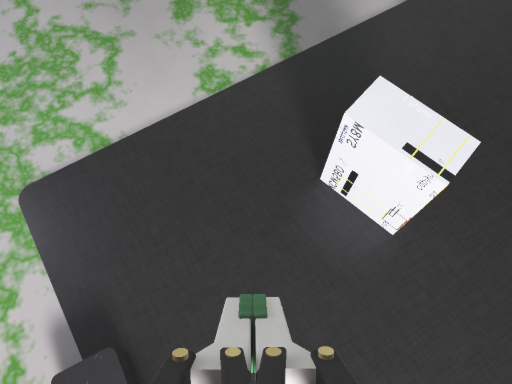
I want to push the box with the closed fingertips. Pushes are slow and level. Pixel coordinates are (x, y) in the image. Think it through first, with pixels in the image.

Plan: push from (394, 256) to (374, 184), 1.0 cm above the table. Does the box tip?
Center of mass: (387, 163)
The push is 1.0 cm up, and the edge of the base is 2.0 cm past the center of mass.
Tipping takes table friction over about 2.0, and most tables have less.
Answer: No.
